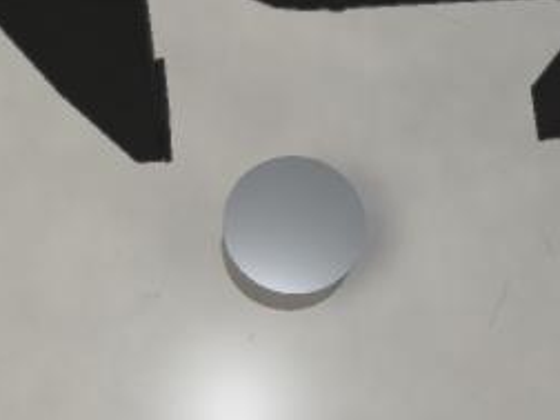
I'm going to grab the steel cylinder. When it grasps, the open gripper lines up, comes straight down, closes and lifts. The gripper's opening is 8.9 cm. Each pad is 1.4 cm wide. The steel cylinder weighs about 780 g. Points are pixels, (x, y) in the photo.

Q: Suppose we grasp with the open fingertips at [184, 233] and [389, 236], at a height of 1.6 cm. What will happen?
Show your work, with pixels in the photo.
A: Way in: clear.
The fingers overlap it by 2.0 cm from their tips.
Width at the pads: 5.9 cm
Once gripped, the pads press on it head-on.
Weight: about 780 g
Center of mass: [290, 235], 0.1 cm horizontally from the middle of where it's gripped
The pads can hold that.
Answer: It's held firmly, and lifts cleanly.
